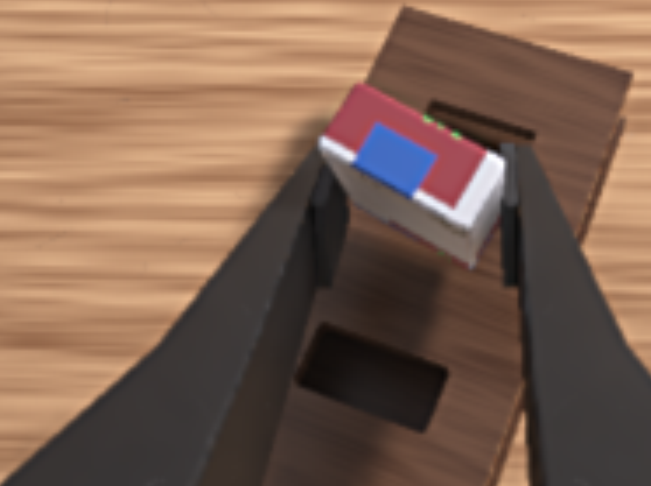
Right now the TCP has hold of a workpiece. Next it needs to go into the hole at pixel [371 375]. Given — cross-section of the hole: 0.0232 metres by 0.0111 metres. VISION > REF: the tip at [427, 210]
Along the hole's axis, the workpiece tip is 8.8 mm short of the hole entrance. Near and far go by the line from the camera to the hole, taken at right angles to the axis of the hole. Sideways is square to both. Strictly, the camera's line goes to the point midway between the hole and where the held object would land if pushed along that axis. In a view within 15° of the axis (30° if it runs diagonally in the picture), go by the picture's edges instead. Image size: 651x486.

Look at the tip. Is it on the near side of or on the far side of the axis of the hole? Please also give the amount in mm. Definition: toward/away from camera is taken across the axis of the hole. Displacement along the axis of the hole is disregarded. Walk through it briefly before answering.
Tip at [427, 210], hole at [371, 375]
Gap along the axis ≈ 8.8 mm
Pushed straight in, it lands at [432, 231]
Its miss has a component of 113.4 px to the far side
Scale that way ≈ 5.79 px/mm
Offset = 113.4 / 5.79 = 19.6 mm
Final answer: far side, 19.6 mm
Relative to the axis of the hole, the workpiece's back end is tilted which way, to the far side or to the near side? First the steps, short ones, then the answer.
If it were straight, the workpiece would be seen about 24° from end-on
It's seen about 11° from end-on
Its back end leans 24 - 11 = 13° to the near side, so its tip points to the far side
Final answer: near side
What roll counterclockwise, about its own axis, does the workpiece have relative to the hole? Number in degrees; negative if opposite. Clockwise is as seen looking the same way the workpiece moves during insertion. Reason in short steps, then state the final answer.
Across its tip, its midline runs from [412, 235] to [441, 186]
Matched to the hole, that would run from [416, 237] to [437, 184]
So it's rolled about 9° clockwise
Final answer: -9
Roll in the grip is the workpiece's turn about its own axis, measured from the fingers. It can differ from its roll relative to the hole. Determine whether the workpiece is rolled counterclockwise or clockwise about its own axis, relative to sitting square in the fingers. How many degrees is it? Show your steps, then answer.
Across its tip, its midline runs from [412, 235] to [441, 186]
Square in the fingers, that would run from [426, 238] to [427, 182]
So it's rolled about 30° clockwise
Final answer: clockwise, 30 degrees
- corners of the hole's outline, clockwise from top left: [320, 319], [452, 368], [425, 435], [290, 383]
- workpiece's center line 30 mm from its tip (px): [414, 168]
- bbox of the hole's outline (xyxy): [290, 319, 452, 435]
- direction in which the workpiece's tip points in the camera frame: [0.00, 0.29, 0.96]
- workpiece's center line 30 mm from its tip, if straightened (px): [406, 123]
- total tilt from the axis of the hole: 13 degrees
